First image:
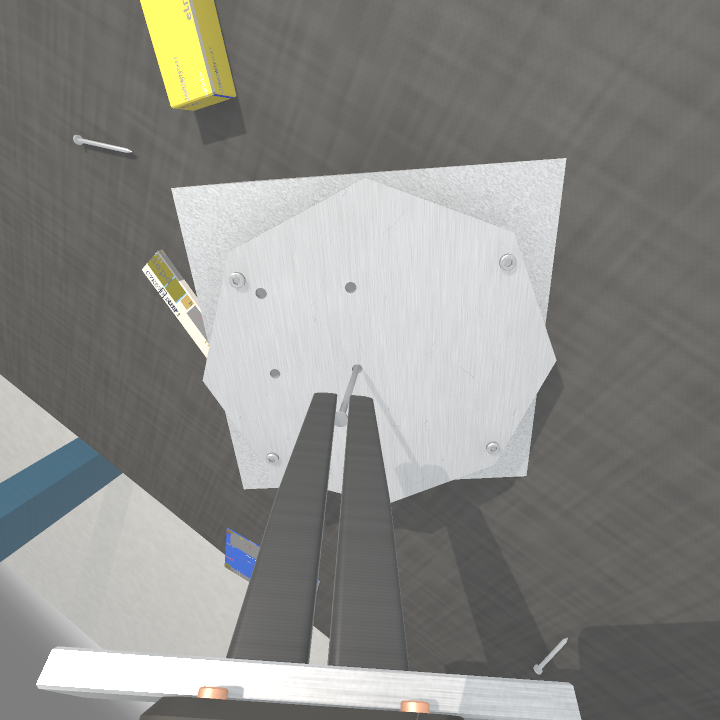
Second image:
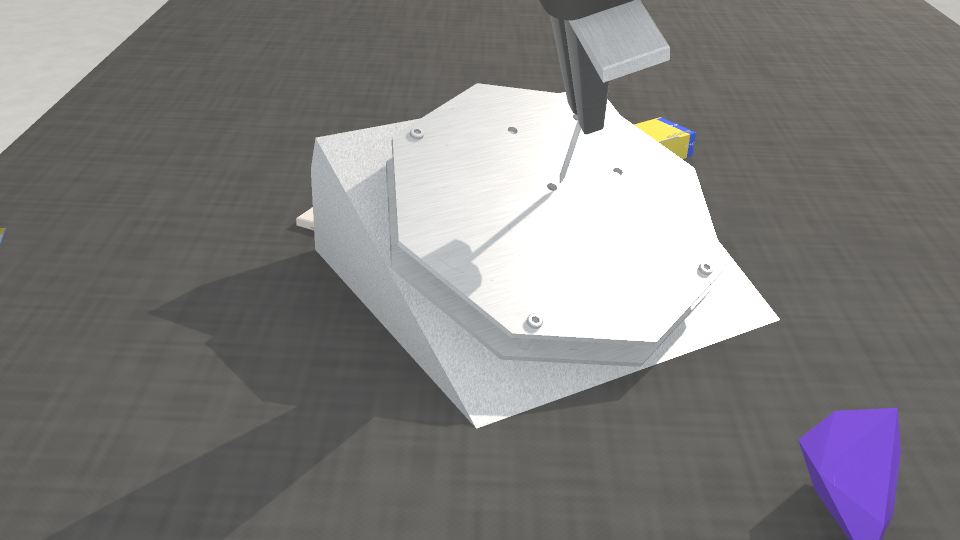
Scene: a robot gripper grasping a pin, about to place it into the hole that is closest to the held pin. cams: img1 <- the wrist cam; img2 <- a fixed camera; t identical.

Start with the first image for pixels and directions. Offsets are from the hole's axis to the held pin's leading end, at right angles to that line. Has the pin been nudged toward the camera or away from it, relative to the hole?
Toward it

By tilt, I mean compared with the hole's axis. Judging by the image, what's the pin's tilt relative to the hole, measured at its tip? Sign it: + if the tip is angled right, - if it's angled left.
7°

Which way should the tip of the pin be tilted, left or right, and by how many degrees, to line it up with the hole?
Left, 7 degrees
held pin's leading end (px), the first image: (358, 364)
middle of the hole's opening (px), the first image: (357, 369)
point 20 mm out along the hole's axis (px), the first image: (356, 394)
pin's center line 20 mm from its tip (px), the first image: (350, 389)
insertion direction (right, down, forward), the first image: [0.01, -0.42, 0.91]
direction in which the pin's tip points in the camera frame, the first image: [0.13, -0.40, 0.91]
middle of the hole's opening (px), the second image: (552, 186)
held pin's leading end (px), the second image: (559, 183)
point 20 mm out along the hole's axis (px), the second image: (567, 150)
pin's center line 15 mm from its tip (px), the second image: (570, 152)
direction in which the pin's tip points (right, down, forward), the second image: [-0.20, 0.71, 0.68]
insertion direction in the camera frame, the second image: [-0.23, 0.62, 0.75]
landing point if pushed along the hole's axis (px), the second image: (558, 186)
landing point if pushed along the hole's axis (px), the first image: (358, 362)
